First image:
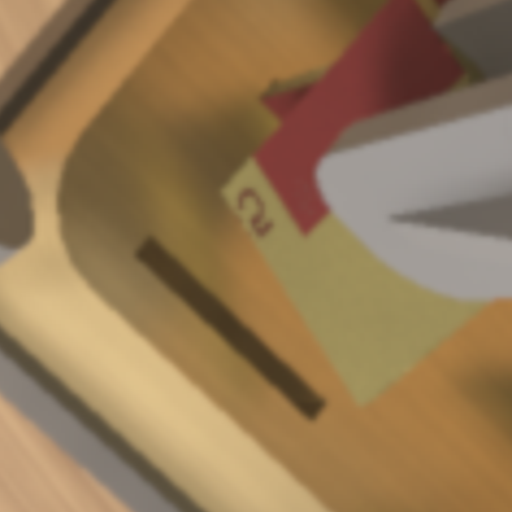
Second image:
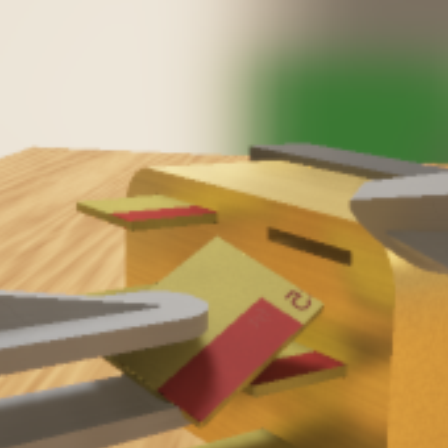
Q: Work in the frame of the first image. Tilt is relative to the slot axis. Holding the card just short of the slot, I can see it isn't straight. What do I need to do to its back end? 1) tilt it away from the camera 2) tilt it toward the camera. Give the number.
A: 2
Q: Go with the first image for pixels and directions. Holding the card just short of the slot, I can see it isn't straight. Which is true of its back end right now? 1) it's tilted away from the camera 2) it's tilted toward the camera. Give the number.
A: 1
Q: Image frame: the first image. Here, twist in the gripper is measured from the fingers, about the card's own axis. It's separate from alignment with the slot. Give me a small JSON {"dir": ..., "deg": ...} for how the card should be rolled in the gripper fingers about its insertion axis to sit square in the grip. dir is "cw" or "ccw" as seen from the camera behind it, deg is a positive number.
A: {"dir": "ccw", "deg": 24}
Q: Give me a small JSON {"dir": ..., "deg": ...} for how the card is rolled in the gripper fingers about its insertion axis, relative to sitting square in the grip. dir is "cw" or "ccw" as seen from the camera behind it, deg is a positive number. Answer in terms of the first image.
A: {"dir": "cw", "deg": 24}
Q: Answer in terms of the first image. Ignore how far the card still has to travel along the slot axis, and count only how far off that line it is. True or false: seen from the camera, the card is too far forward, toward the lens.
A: False
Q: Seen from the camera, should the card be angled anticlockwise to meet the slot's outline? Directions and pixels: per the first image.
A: Yes
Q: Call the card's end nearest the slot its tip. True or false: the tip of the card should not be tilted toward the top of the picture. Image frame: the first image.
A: False
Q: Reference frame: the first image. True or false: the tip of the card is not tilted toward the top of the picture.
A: True
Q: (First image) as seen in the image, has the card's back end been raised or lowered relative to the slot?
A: it's been raised.
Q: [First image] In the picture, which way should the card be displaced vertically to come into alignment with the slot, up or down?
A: Down
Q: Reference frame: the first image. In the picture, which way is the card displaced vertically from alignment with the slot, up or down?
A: Up
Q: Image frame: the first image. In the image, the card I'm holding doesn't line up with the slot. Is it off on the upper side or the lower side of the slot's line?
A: upper
